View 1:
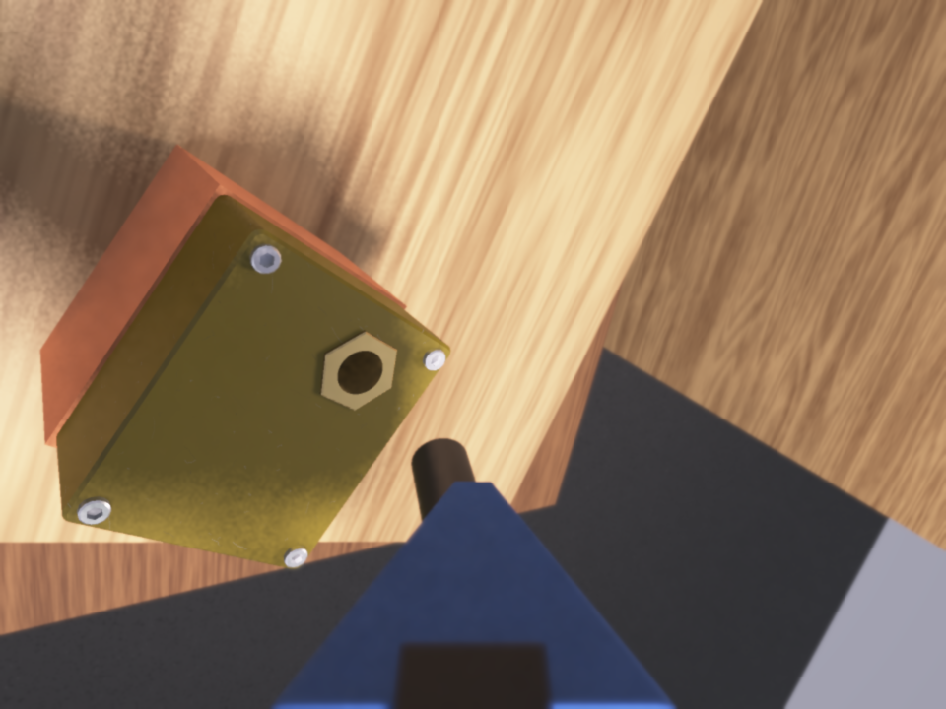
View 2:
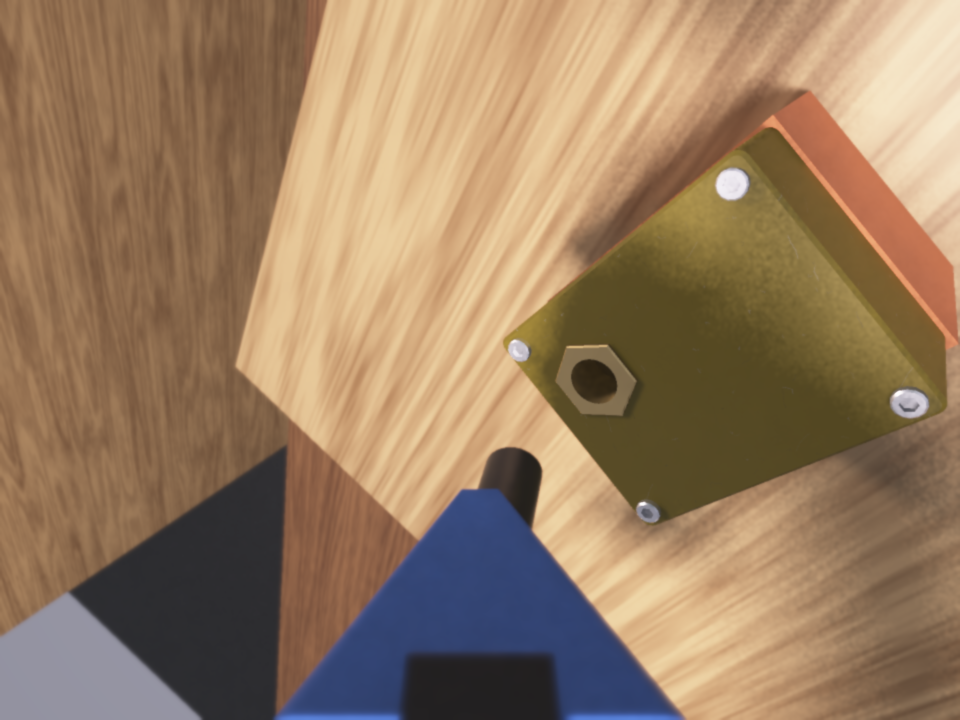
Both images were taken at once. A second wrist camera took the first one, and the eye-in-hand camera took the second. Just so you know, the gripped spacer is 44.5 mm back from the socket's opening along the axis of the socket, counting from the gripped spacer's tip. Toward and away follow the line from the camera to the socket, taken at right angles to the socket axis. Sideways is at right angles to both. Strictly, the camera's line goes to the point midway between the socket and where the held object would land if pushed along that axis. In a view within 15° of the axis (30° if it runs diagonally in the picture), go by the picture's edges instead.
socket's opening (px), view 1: x=360, y=372
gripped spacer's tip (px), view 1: x=439, y=461
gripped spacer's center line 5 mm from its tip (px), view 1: x=443, y=476
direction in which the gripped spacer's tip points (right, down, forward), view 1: [-0.20, -0.49, 0.85]
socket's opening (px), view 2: x=593, y=381
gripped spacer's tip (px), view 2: x=513, y=470
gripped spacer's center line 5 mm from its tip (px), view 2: x=510, y=485
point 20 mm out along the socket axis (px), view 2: x=561, y=416
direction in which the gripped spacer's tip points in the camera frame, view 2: [0.20, -0.47, 0.86]
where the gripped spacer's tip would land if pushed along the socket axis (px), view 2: x=594, y=382
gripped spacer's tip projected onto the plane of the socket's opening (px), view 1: x=359, y=372
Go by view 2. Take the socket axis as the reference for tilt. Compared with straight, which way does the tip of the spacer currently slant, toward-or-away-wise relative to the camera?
Away from the camera
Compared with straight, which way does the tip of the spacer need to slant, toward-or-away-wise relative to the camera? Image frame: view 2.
Toward the camera
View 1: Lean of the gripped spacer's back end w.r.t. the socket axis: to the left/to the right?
left
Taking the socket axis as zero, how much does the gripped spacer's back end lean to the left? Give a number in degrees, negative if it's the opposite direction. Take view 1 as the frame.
+18
